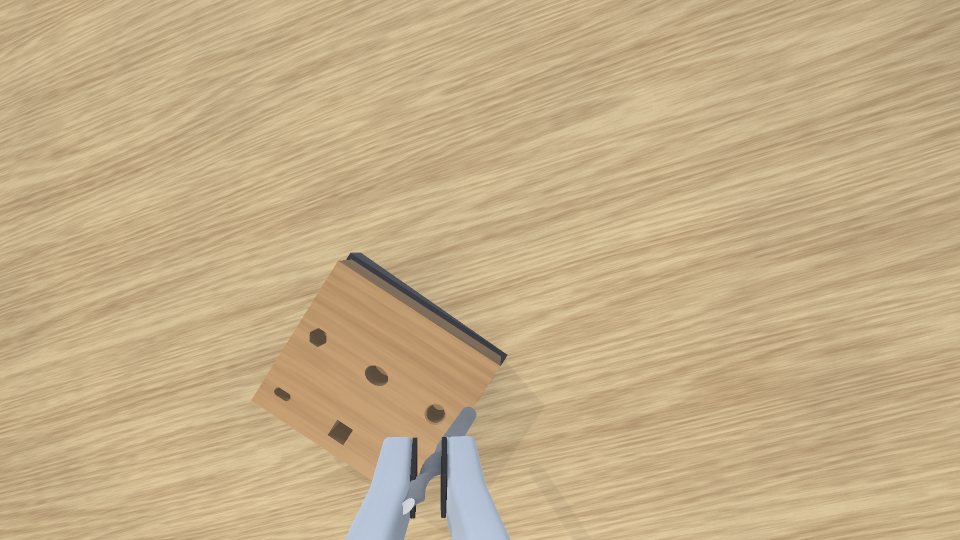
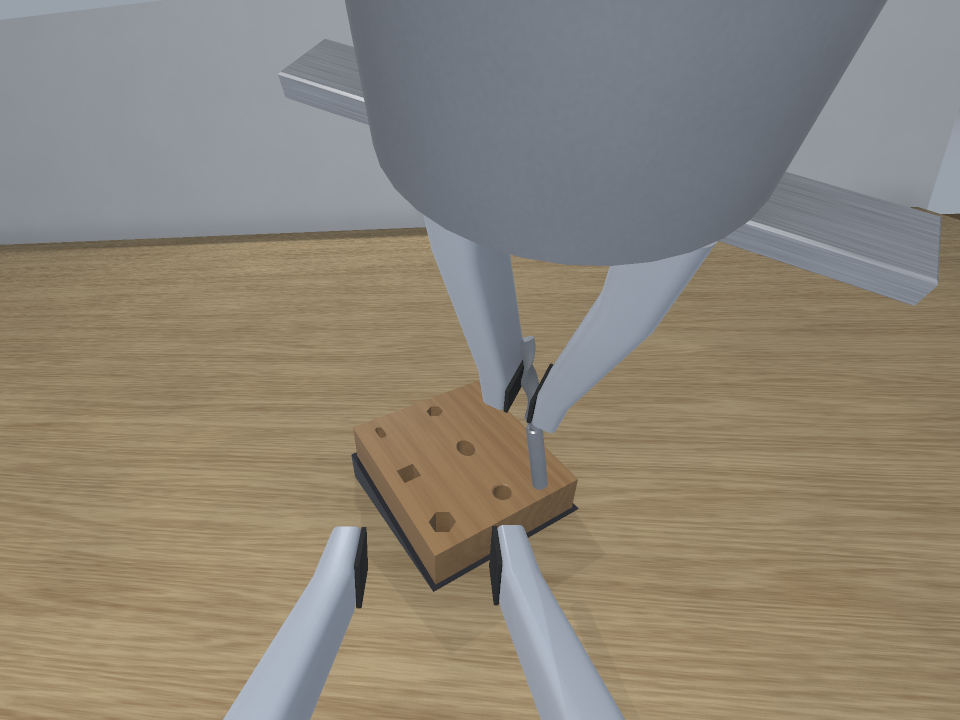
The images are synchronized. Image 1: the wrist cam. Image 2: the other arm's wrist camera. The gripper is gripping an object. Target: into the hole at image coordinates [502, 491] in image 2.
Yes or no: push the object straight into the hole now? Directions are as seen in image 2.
No. Swing the object's back end 10° to the right, pivoting on its leading end. Move the object 15.2 mm to the left and 0.8 mm further from the camera. Then push it straight in.
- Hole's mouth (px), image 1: (435, 414)
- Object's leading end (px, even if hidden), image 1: (469, 413)
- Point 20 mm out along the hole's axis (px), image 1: (428, 431)
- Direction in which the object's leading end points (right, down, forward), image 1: [0.22, -0.08, 0.97]
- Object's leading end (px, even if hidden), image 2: (540, 484)
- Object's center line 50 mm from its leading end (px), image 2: (530, 388)
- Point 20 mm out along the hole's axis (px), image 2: (505, 458)
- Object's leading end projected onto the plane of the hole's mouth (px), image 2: (538, 498)
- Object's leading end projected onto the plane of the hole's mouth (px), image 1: (470, 407)
